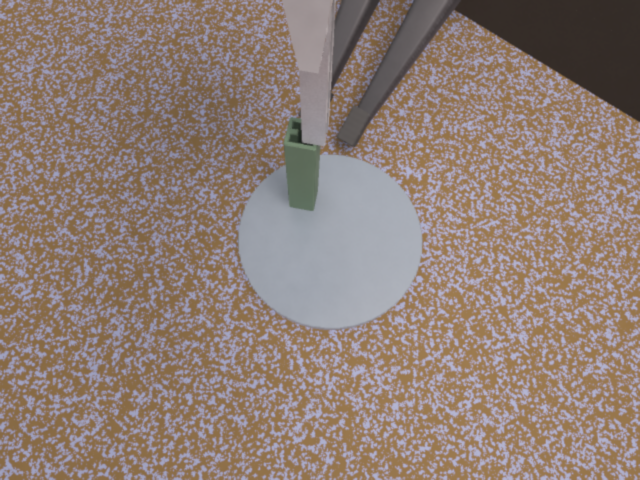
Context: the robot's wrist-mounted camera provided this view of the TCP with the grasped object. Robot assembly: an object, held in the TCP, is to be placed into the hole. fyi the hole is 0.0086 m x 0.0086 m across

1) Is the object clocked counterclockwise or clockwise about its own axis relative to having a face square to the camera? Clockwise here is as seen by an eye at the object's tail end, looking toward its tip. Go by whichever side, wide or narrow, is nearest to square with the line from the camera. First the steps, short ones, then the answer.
Across its tip, its midline runs from (304, 132) to (326, 136)
Square to the camera, that would run from (304, 134) to (326, 134)
So it's rolled about 10° clockwise
Answer: clockwise
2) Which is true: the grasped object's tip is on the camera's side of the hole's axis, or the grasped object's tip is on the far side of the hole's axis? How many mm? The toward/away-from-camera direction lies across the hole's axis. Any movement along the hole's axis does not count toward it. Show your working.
Tip at (315, 134), hole at (302, 132)
Gap along the axis ≈ 1.5 mm
Pushed straight in, it lands at (315, 136)
Its miss has a component of 3.7 px towards the camera
Scale that way ≈ 2.42 px/mm
Offset = 3.7 / 2.42 = 1.5 mm
Answer: camera's side, 1.5 mm
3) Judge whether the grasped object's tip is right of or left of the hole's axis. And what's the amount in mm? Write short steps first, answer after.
Tip at (315, 134), hole at (302, 132)
Gap along the axis ≈ 1.5 mm
Pushed straight in, it lands at (315, 136)
Its miss has a component of 12.7 px right
Scale that way ≈ 2.79 px/mm
Offset = 12.7 / 2.79 = 4.6 mm
Answer: right, 4.6 mm
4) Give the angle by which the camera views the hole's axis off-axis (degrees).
33 deg
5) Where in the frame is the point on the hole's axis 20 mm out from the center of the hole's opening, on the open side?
(302, 97)
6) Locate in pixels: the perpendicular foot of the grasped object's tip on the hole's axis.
(302, 130)
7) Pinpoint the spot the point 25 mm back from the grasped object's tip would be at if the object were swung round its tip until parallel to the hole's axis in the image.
(317, 88)
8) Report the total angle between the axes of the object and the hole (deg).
1 deg
